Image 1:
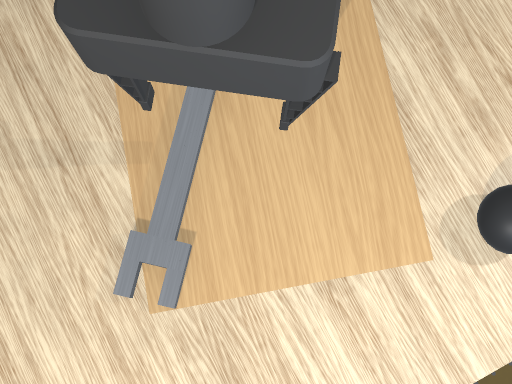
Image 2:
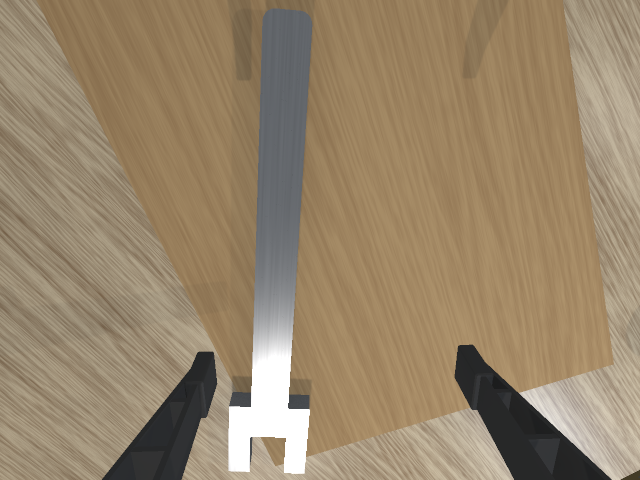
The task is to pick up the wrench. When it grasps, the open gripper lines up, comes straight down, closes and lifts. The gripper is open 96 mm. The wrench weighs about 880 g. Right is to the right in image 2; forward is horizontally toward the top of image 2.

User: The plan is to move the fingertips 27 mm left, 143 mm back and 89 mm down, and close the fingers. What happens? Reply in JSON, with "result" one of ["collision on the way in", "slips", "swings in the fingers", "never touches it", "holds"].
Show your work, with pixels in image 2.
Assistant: Open fingertips: (219, 462) and (354, 458)
Their height above the table: 9 mm
Way in: clear.
The fingers overlap it by 6 mm from their tips.
Width at the pads: 53 mm
Once gripped, the pads press on it head-on.
Weight: about 880 g
Center of mass: (275, 299), 127 mm horizontally from the middle of where it's gripped
That's more twist than the pads can resist.
Answer: {"result": "swings in the fingers"}

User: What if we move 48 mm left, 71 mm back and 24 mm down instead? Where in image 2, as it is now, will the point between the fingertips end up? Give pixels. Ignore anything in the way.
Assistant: (236, 456)

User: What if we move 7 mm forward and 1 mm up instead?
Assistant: (337, 350)

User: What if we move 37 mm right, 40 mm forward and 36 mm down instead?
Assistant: (413, 241)

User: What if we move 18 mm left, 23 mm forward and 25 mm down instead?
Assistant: (292, 286)

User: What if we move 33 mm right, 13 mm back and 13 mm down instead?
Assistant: (408, 370)

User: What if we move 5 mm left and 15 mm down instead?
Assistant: (322, 343)

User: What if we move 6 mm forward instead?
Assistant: (336, 351)
